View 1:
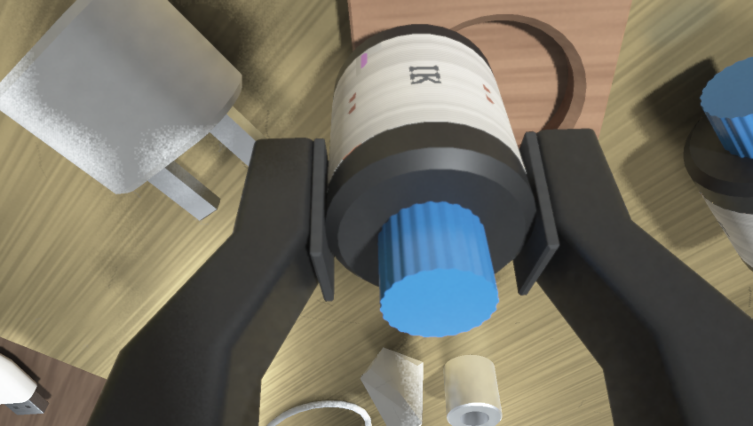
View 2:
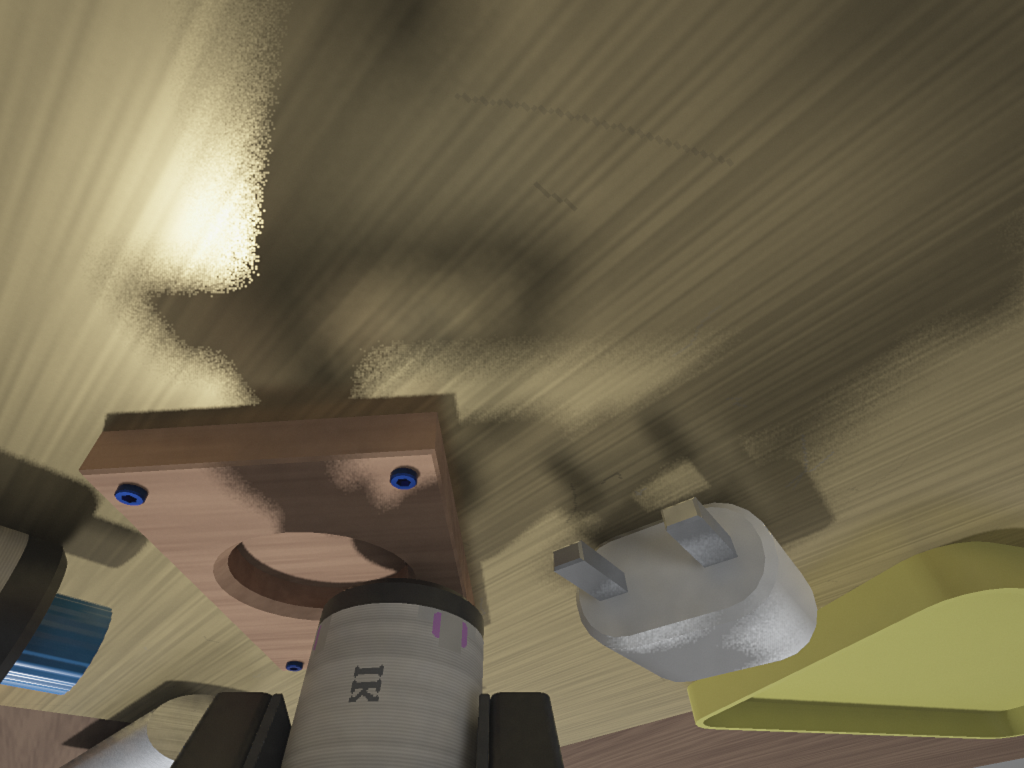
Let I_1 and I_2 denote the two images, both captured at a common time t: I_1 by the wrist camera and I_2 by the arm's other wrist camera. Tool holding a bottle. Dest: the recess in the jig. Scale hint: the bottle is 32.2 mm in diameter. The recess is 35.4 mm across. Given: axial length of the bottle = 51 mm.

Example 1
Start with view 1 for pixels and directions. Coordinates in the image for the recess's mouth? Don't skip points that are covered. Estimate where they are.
[491, 104]
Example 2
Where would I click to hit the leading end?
[413, 94]
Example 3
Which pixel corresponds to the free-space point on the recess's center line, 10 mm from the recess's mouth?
[498, 130]
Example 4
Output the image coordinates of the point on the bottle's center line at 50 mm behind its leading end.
[438, 297]
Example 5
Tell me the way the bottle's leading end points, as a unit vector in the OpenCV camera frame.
[-0.02, -0.71, 0.70]
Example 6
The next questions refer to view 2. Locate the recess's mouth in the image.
[318, 582]
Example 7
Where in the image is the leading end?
[405, 613]
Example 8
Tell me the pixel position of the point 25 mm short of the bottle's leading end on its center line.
[384, 758]
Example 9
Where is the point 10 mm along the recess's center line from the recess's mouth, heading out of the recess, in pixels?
[308, 633]
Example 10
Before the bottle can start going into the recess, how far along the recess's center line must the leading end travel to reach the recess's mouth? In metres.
0.0049 m
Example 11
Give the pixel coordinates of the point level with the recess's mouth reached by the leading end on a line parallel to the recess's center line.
[407, 590]
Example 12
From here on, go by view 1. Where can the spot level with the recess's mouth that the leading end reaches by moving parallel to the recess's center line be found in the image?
[412, 83]
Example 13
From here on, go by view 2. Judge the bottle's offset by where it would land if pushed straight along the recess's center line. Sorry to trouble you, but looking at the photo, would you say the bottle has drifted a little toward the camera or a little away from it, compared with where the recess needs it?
away
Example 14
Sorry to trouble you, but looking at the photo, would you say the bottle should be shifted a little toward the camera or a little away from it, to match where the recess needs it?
toward
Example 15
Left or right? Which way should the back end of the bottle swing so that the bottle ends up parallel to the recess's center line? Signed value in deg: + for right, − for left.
3
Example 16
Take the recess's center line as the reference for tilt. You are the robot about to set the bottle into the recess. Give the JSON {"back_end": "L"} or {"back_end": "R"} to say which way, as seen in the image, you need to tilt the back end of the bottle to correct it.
{"back_end": "R"}
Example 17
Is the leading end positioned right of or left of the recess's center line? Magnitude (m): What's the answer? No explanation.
Right, 0.0178 m
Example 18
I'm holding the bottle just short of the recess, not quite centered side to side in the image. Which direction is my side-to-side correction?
Leftward.
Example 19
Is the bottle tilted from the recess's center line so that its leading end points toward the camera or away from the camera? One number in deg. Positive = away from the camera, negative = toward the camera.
3
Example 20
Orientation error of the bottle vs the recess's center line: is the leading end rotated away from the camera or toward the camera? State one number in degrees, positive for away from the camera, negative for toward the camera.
3
